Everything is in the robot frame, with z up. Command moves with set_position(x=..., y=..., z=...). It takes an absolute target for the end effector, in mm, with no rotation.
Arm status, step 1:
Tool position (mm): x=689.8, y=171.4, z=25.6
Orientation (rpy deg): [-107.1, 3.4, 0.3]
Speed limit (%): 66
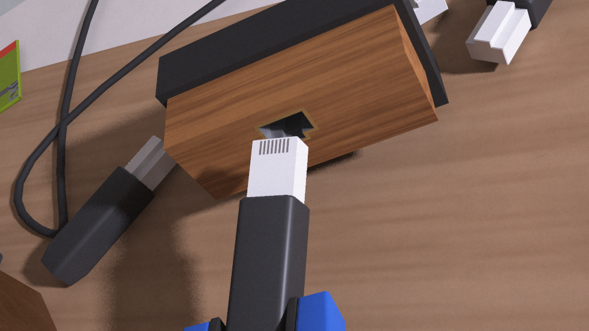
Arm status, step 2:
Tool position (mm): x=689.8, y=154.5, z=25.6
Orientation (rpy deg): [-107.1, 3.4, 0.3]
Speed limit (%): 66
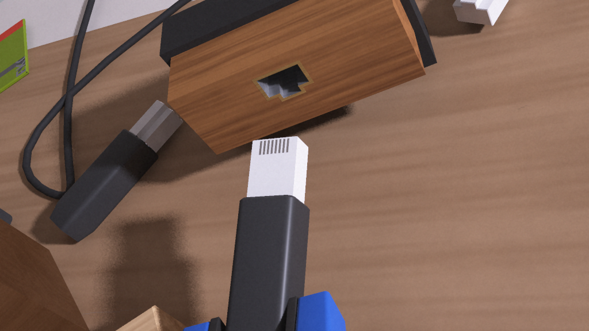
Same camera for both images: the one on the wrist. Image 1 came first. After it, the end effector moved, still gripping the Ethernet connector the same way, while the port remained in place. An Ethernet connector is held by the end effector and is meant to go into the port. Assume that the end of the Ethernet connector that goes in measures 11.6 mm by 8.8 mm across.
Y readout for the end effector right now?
154.5 mm
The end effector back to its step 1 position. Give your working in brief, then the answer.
Now at x=689.8, y=154.5, z=25.6
Move by x=0.0, y=16.9, z=0.0
x: 689.8 + 0.0 = 689.8
y: 154.5 + 16.9 = 171.4
z: 25.6 + 0.0 = 25.6
=> set_position(x=689.8, y=171.4, z=25.6)
